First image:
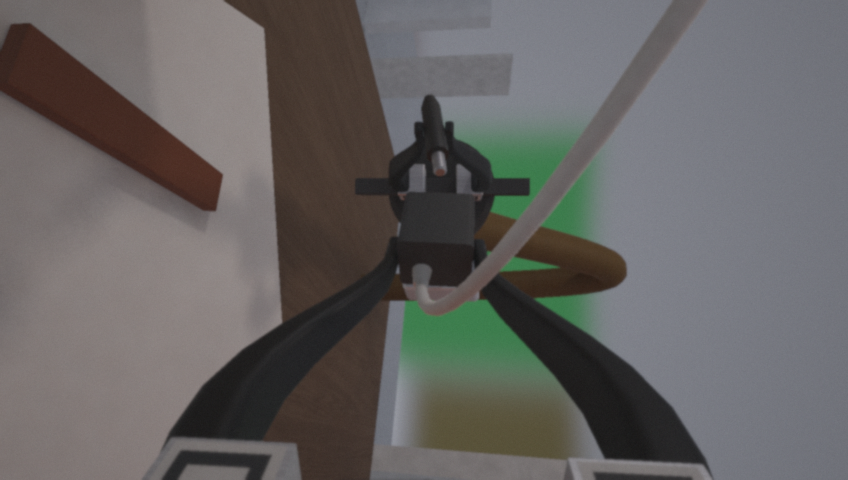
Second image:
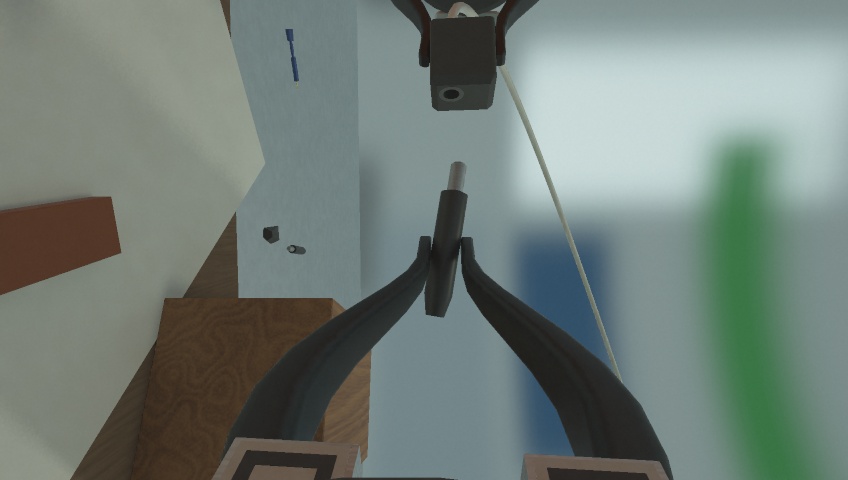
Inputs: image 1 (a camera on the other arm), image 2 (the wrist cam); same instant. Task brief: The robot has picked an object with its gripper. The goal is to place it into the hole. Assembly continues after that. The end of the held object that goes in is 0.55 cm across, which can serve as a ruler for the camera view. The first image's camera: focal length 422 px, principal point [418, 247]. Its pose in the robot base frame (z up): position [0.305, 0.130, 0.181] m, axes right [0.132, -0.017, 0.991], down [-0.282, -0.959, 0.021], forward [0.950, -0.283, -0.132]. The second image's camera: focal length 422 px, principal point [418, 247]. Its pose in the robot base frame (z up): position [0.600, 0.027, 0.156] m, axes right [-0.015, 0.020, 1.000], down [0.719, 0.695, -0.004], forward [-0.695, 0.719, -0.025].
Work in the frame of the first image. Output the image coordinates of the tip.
[440, 172]

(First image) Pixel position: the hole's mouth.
[428, 216]

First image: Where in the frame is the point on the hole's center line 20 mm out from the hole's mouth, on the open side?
[432, 182]

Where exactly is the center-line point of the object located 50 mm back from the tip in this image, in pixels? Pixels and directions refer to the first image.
[430, 102]

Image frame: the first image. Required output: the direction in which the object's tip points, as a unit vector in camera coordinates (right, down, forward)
[0.07, 0.78, -0.62]

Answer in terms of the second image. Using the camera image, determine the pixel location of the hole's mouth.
[451, 94]

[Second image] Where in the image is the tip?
[459, 163]

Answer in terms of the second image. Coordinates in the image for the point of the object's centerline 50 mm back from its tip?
[435, 308]

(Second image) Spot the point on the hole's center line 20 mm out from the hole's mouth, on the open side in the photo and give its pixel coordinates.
[451, 144]

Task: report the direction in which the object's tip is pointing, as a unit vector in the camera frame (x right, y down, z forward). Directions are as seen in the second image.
[0.17, -0.98, 0.14]

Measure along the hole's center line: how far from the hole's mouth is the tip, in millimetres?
27.5 mm

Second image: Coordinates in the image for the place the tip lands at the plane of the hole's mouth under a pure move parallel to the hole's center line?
[458, 92]

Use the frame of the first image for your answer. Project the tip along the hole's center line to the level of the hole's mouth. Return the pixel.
[435, 217]

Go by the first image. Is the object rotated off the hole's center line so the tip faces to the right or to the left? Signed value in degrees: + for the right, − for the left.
10

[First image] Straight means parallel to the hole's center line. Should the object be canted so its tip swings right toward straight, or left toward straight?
Left

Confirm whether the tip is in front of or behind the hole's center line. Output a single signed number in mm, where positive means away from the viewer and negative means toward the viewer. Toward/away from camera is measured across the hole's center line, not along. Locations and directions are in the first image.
0.5

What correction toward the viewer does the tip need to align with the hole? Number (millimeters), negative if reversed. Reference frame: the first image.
0.5

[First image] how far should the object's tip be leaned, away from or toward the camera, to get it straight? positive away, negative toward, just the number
-4°

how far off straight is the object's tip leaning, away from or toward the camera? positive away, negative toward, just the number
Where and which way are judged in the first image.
+4°

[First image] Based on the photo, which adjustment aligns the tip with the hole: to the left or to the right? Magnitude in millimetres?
Left, 2.6 mm
